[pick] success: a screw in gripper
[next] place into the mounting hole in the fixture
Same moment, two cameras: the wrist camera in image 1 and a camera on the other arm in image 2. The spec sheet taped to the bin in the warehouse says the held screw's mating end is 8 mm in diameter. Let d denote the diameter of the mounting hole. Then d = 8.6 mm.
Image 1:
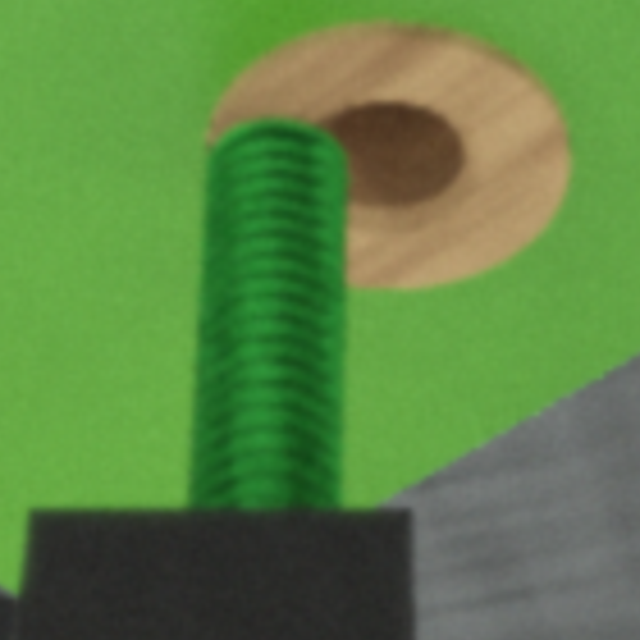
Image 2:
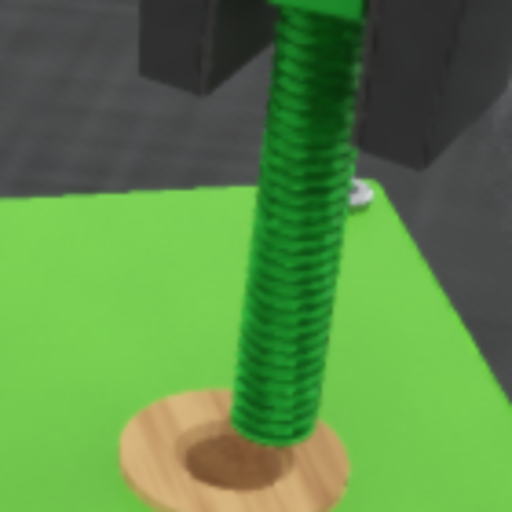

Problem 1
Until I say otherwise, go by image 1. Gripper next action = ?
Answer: Shift the screw 6 mm to the right. Then slide it straight in.
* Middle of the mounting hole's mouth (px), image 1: (387, 168)
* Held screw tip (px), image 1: (277, 163)
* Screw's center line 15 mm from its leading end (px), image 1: (270, 373)
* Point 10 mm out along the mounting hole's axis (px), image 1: (388, 305)
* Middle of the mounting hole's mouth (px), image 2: (234, 455)
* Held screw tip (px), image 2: (272, 423)
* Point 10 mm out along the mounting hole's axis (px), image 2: (246, 358)
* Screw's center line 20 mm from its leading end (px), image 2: (298, 227)
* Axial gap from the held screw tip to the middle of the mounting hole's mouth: 0 mm
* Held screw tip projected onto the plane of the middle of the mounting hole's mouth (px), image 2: (272, 424)
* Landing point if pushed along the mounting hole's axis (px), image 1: (277, 161)
